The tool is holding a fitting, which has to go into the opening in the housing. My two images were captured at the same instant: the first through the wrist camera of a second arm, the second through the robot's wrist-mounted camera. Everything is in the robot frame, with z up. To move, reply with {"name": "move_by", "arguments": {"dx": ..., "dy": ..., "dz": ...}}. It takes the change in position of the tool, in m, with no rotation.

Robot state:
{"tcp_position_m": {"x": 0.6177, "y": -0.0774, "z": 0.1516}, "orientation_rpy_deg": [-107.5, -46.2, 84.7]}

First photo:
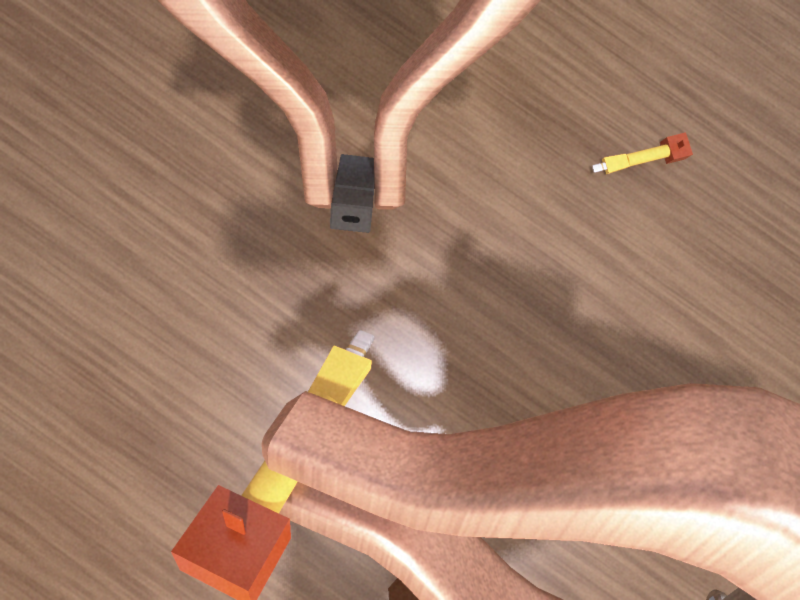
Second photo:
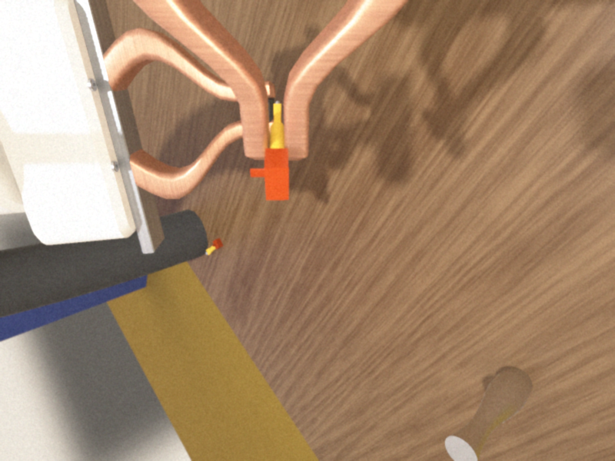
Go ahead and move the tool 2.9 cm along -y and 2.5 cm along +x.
{"name": "move_by", "arguments": {"dx": 0.0250, "dy": -0.0290, "dz": 0.0000}}
